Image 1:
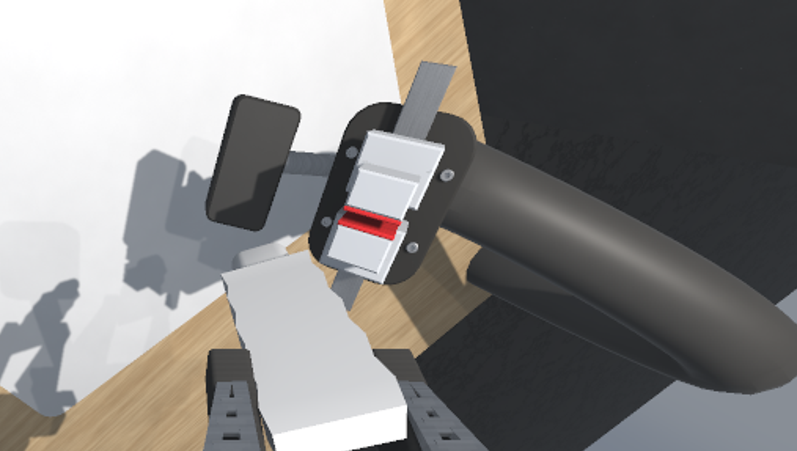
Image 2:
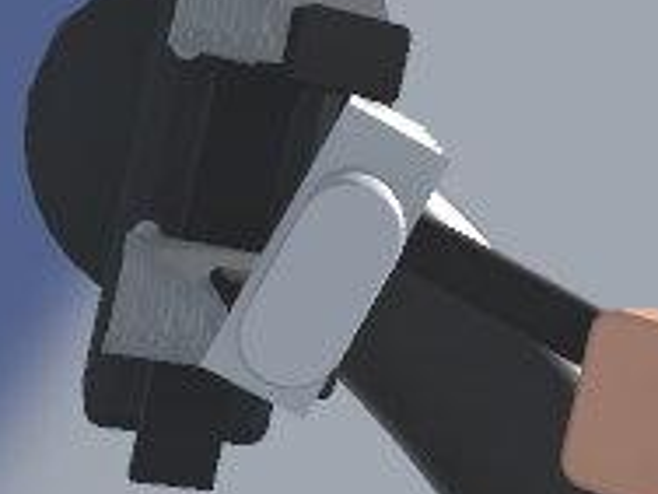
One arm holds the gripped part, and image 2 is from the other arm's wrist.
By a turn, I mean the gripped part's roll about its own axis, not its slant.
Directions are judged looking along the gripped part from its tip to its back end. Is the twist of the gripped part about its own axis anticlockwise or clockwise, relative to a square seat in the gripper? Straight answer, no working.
clockwise
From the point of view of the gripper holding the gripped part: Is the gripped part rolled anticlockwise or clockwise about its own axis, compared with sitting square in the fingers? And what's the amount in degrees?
17 degrees anticlockwise
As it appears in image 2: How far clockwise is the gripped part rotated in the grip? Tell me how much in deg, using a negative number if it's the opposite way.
17
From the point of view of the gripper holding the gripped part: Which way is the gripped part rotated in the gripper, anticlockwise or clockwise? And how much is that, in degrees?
17 degrees anticlockwise
